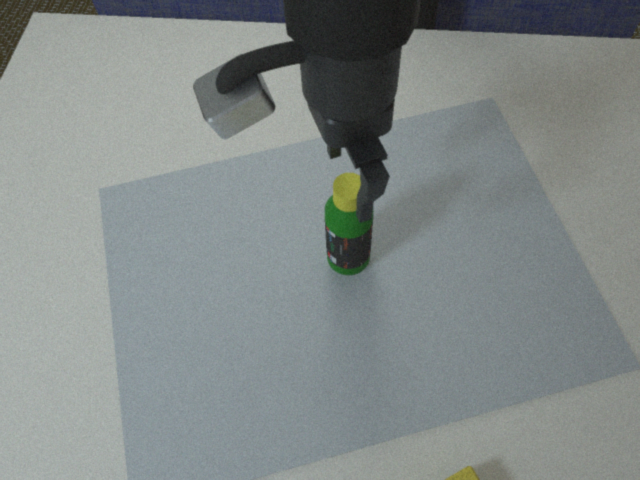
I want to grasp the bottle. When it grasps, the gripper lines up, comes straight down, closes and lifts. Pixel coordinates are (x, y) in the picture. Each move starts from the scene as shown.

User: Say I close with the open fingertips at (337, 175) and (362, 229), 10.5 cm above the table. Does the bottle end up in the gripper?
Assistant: Yes.

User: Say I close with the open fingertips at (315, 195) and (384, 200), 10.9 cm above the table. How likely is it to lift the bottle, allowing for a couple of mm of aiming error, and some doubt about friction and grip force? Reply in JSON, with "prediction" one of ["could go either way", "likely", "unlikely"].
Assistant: {"prediction": "likely"}

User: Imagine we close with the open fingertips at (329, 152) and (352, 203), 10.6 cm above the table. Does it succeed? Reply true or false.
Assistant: false

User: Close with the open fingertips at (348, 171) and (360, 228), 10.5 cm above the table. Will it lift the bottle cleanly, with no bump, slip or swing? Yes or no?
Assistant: Yes

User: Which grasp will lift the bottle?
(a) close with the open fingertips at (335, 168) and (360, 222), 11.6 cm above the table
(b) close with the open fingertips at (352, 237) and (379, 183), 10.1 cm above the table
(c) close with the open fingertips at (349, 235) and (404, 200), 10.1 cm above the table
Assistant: (a)

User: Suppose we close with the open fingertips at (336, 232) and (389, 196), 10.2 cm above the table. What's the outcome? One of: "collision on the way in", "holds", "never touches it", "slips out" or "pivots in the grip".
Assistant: slips out

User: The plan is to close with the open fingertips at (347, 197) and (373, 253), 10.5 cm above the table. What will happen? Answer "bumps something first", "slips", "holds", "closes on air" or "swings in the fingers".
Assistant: bumps something first

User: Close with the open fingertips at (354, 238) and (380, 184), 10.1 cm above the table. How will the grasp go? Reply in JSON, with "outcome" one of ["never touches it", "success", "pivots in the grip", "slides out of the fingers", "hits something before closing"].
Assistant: {"outcome": "slides out of the fingers"}

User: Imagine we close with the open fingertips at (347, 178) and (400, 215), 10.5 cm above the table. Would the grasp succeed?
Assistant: No.

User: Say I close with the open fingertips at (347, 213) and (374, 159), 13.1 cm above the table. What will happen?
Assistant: The fingers miss it, and close on air.
